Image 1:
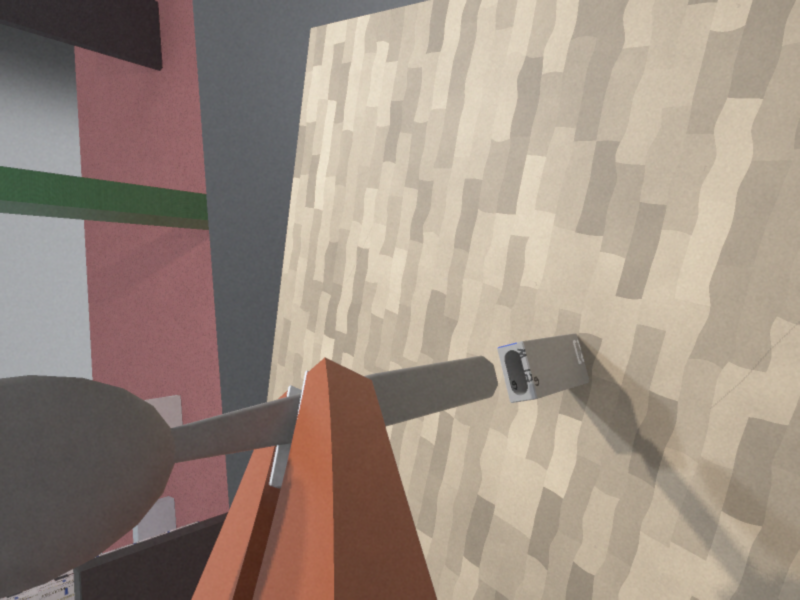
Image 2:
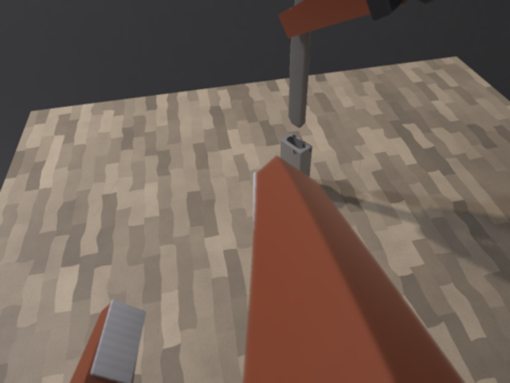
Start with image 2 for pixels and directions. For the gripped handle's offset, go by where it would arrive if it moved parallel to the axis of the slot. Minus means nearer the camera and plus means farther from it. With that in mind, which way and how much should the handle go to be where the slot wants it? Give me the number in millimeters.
-0.7 mm
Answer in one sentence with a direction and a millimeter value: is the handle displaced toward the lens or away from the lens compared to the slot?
It is displaced 0.7 mm away from the lens.
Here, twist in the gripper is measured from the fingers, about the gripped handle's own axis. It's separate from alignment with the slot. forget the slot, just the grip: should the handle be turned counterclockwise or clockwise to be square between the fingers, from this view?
counterclockwise
